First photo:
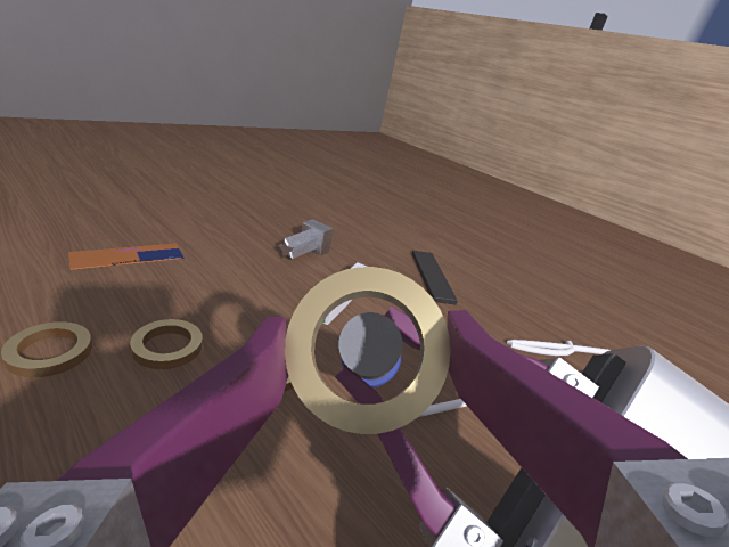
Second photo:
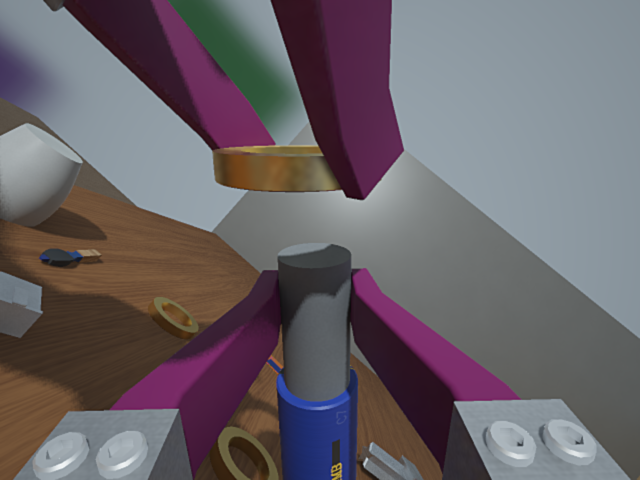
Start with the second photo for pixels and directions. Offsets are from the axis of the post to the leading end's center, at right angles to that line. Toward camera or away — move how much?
1.8 mm away from the camera.
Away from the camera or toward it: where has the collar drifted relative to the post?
Toward it
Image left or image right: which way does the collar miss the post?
Image left
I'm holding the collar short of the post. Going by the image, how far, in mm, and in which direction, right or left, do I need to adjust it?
3.7 mm, right
